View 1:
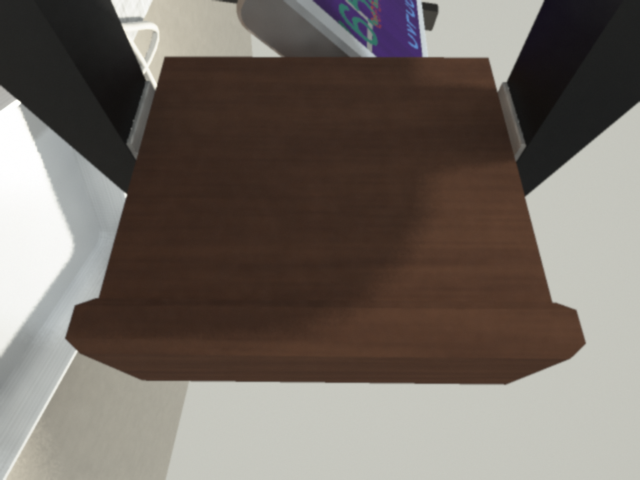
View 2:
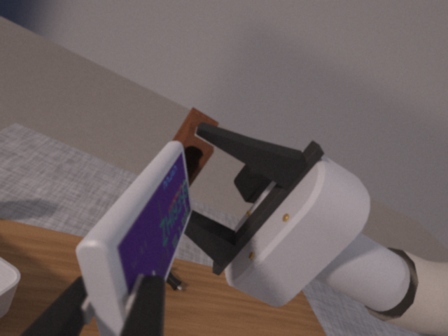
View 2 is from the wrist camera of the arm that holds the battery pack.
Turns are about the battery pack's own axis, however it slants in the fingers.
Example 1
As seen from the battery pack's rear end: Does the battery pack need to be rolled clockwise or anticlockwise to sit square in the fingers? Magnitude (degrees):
Clockwise, 6 deg

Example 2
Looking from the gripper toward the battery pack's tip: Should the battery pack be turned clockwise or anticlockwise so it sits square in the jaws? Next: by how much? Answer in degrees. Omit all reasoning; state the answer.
Clockwise, 6 deg

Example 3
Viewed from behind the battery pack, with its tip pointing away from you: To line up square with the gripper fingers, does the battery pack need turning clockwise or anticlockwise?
Clockwise
